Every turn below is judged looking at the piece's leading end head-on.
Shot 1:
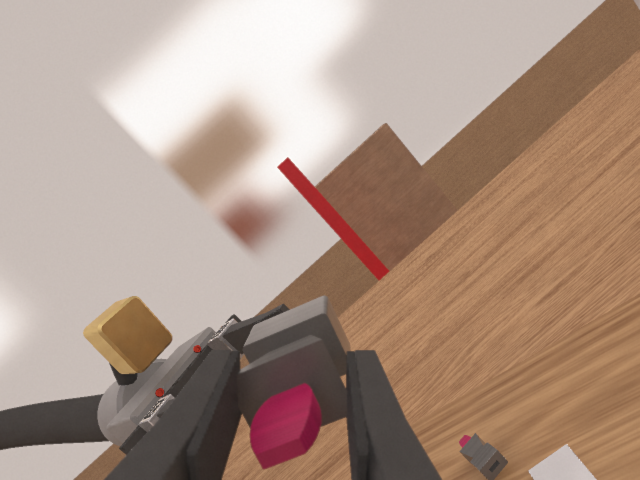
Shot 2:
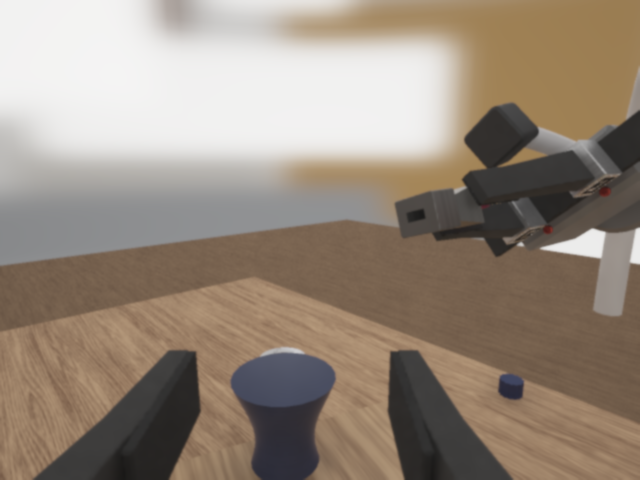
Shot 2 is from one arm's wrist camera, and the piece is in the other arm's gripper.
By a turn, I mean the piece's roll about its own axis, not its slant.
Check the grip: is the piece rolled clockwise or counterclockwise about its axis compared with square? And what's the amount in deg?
24° clockwise

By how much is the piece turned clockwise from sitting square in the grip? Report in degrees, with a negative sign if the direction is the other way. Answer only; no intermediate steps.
24
